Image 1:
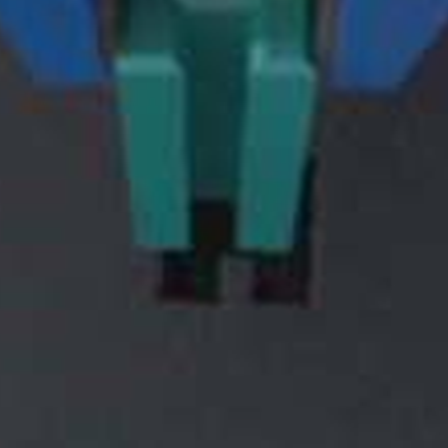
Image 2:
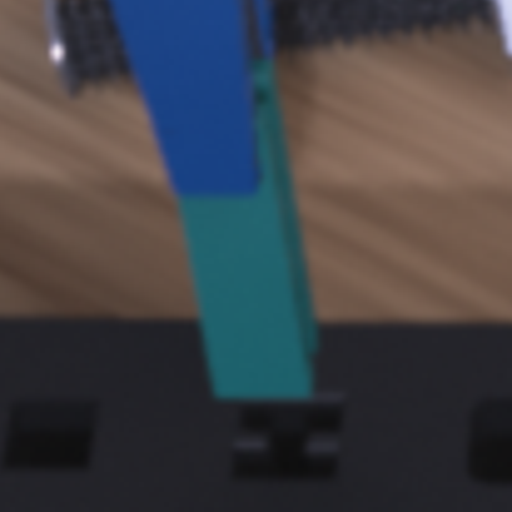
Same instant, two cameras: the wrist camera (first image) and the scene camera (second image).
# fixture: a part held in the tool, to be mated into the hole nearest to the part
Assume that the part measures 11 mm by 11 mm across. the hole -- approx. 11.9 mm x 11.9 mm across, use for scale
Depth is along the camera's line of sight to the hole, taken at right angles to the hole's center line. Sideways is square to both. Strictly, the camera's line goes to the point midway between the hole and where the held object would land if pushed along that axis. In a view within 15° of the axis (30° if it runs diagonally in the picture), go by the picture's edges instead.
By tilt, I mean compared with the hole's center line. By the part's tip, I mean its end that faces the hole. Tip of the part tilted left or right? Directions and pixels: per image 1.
Left

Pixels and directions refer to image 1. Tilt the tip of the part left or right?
Right

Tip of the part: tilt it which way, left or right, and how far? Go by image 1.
6° to the right

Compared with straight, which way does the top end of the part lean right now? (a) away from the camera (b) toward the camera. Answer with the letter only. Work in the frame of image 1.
b

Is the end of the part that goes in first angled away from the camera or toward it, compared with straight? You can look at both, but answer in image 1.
away
